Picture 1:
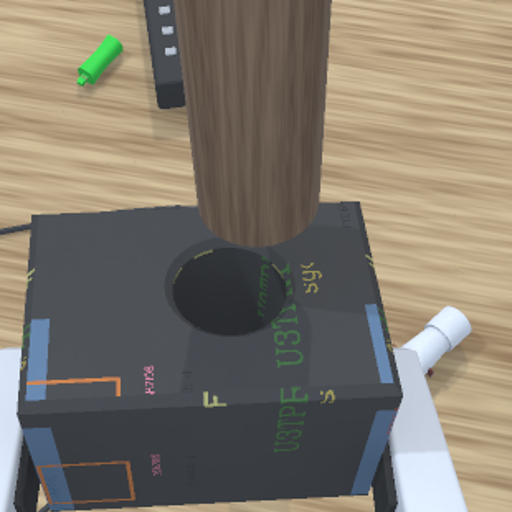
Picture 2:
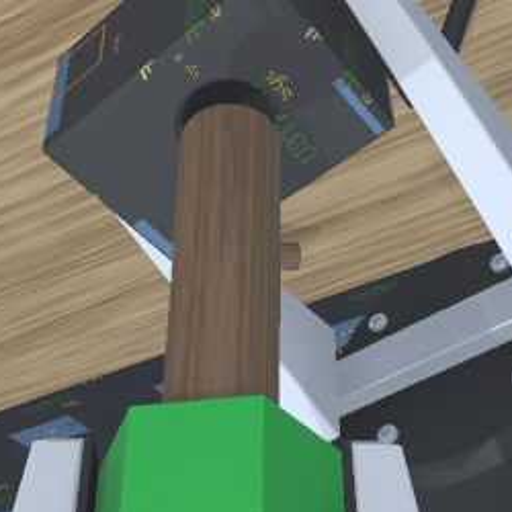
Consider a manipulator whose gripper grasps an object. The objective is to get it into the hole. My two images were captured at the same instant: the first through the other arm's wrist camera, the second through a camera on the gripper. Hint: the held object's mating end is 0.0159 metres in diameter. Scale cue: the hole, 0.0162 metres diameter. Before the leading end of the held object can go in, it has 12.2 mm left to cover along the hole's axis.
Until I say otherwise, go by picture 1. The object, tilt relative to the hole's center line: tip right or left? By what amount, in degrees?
Right, 4°

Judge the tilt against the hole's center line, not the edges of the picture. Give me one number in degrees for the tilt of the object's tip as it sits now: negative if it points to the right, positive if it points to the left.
-4°

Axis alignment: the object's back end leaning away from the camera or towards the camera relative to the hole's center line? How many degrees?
Towards, 4°

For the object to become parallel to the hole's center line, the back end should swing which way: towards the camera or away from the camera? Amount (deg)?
Away, 4°

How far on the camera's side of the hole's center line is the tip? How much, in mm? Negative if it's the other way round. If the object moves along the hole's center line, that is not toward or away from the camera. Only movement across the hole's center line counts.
-4

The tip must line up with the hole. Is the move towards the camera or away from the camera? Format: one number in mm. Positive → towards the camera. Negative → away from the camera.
4
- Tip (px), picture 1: [258, 199]
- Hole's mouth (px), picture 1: [229, 284]
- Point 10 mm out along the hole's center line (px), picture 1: [231, 234]
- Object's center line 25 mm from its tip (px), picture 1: [253, 33]
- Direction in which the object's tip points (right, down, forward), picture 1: [0.07, 0.50, 0.87]
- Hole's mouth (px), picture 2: [228, 126]
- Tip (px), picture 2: [230, 145]
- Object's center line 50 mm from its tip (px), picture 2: [221, 403]
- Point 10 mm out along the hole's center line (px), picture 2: [228, 164]
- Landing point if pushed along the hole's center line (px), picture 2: [230, 99]
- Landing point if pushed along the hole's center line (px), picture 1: [253, 263]

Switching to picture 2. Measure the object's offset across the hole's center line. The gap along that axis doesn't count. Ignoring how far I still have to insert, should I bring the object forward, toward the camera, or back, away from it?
I should bring it back.
